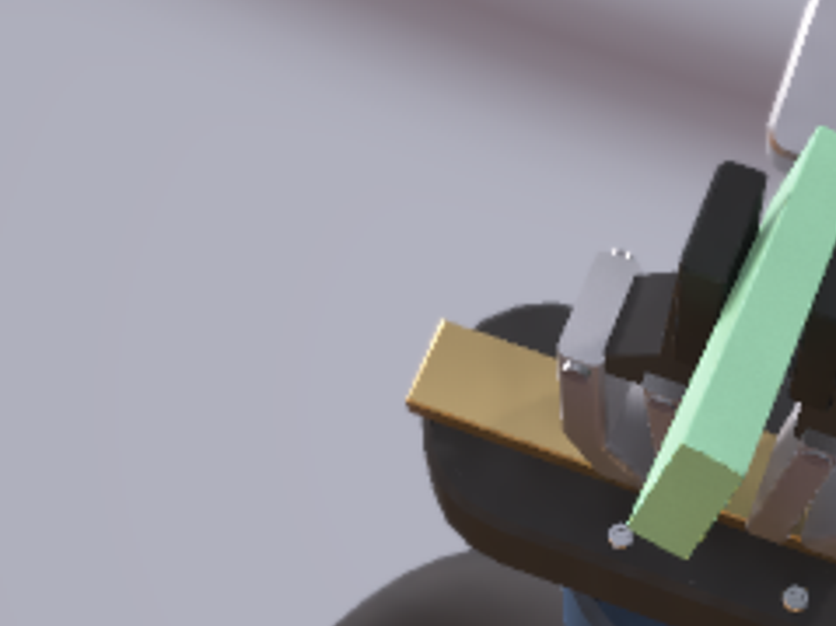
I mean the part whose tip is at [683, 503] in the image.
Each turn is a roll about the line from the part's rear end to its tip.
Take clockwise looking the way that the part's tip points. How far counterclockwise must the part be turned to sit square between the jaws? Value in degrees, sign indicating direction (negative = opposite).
-13.4

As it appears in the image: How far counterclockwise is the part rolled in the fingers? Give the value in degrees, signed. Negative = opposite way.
-13.4

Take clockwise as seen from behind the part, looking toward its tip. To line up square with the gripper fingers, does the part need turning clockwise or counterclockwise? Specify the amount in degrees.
13.4° clockwise

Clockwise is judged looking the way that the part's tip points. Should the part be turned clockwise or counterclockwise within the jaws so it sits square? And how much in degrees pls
13.4° clockwise
